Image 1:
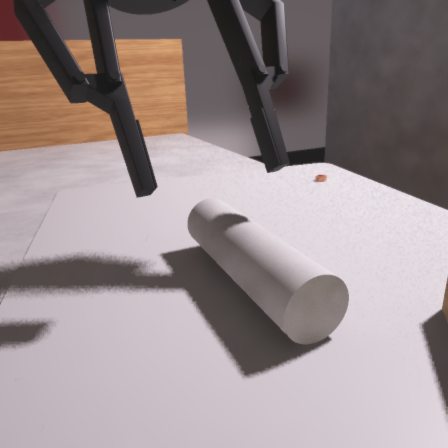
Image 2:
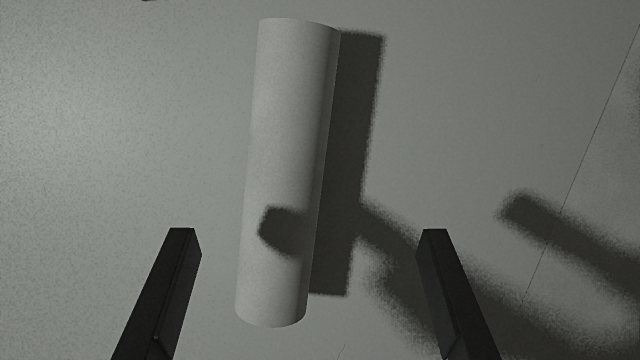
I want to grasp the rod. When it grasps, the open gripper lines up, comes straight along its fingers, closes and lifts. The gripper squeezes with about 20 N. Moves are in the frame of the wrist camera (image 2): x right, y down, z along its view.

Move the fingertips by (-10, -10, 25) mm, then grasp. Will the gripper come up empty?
Yes
